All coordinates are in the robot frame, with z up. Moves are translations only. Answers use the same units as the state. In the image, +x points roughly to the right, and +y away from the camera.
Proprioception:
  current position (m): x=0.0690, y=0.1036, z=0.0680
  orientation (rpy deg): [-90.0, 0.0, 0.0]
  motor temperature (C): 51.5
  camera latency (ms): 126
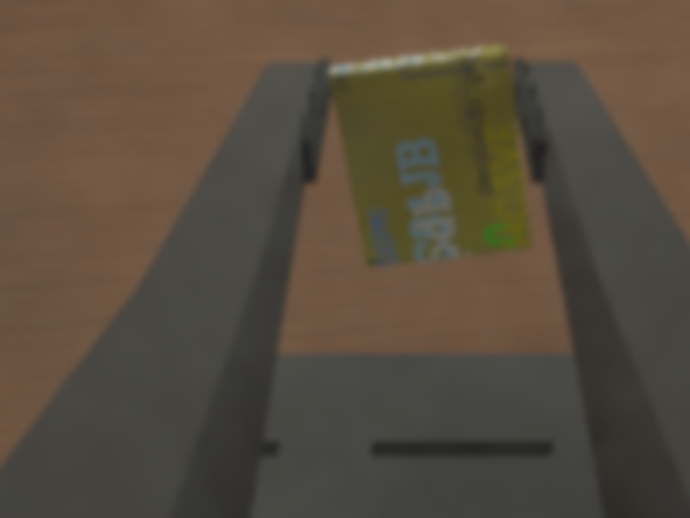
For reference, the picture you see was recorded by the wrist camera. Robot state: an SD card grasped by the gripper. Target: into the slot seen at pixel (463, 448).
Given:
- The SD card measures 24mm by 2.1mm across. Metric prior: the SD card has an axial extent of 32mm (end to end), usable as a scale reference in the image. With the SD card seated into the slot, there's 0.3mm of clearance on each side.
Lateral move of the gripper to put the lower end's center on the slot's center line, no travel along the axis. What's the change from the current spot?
x=0.0016, y=-0.0151, z=0.0000
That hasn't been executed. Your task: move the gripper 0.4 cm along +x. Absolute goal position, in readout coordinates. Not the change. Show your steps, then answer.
Now at x=0.0690, y=0.1036, z=0.0680
Move by x=0.0040, y=0.0000, z=0.0000
x: 0.0690 + 0.0040 = 0.0730
y: 0.1036 + 0.0000 = 0.1036
z: 0.0680 + 0.0000 = 0.0680
So: x=0.0730, y=0.1036, z=0.0680
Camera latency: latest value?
126 ms
